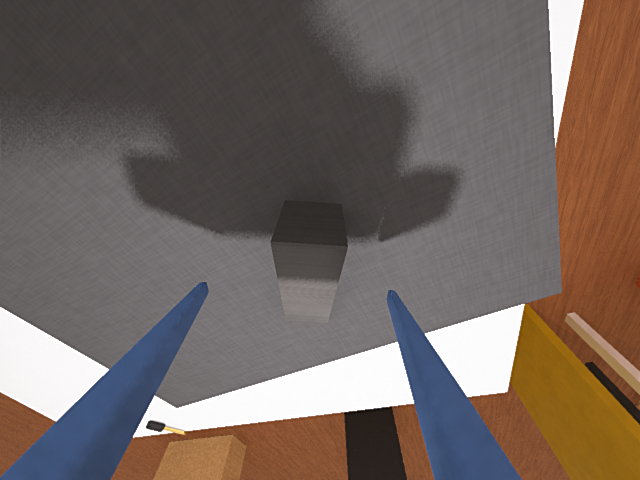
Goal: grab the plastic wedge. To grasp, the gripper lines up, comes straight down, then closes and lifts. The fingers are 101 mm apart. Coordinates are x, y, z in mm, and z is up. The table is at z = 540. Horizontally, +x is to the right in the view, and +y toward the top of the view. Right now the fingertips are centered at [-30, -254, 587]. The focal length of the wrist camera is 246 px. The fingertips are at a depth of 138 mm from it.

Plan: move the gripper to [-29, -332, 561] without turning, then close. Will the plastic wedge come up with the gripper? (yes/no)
no
